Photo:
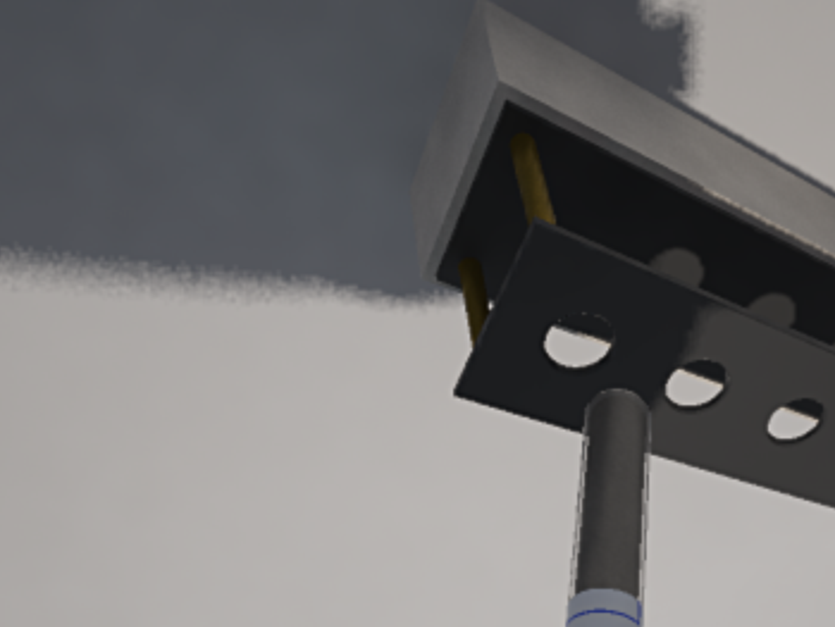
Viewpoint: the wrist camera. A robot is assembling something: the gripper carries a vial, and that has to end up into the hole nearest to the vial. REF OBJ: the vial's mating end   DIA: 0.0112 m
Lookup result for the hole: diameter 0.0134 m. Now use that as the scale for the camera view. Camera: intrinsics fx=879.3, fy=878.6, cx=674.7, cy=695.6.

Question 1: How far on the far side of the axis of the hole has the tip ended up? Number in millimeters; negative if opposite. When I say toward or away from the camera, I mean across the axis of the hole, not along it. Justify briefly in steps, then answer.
Tip at (618, 412), hole at (580, 345)
Gap along the axis ≈ 27.6 mm
Pushed straight in, it lands at (589, 306)
Its miss has a component of 35.4 px to the near side
Scale that way ≈ 4.55 px/mm
Offset = 35.4 / 4.55 = 7.8 mm
Answer: -7.8
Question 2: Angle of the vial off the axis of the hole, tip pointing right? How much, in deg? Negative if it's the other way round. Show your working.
Tip at (618, 412)
30 mm back along its center line: (609, 554)
If it were straight, that would be at (656, 550)
The difference has a component of 46.3 px left
At about 6.57 px/mm, that's 46.3 / 6.57 = 7.0 mm
Its tail end leans asin(7.0 / 30) = 13° that way, so its tip points right
Answer: 13
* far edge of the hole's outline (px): (588, 372)
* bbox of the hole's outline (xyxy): [545, 315, 614, 374]
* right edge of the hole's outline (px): (614, 336)
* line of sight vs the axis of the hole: 40°
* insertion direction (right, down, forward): [-0.22, -0.85, 0.47]
